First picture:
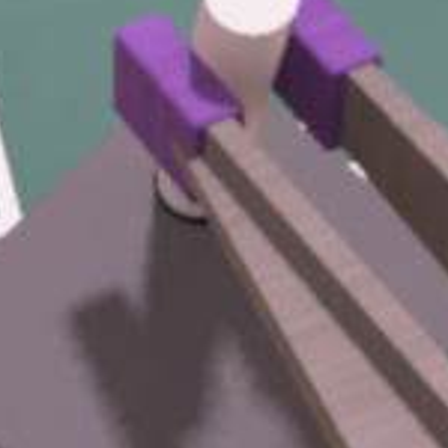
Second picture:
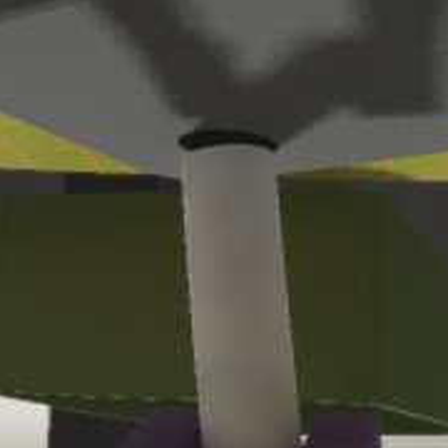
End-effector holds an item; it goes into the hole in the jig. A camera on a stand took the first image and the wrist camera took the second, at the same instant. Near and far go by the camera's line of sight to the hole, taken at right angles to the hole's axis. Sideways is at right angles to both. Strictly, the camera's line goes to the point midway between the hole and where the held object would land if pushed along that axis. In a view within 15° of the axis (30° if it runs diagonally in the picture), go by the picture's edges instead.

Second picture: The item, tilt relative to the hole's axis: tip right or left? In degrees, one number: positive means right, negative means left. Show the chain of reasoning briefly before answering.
Tip at (227, 159)
30 mm back along its center line: (246, 388)
If it were straight, that would be at (218, 388)
The difference has a component of 28.0 px right
At about 8.01 px/mm, that's 28.0 / 8.01 = 3.5 mm
Its tail end leans asin(3.5 / 30) = 7° that way, so its tip points left
Answer: -7
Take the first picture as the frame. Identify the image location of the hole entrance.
(197, 186)
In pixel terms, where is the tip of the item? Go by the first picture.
(198, 180)
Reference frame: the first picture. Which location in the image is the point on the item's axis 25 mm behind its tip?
(216, 116)
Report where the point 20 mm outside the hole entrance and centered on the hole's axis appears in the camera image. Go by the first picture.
(226, 130)
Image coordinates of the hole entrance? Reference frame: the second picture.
(227, 144)
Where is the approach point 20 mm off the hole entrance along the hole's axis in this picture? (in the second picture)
(220, 295)
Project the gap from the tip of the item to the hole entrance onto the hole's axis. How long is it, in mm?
1.9 mm
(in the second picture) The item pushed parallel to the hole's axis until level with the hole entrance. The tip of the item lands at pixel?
(228, 145)
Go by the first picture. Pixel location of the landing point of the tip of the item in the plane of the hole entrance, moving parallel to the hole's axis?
(195, 185)
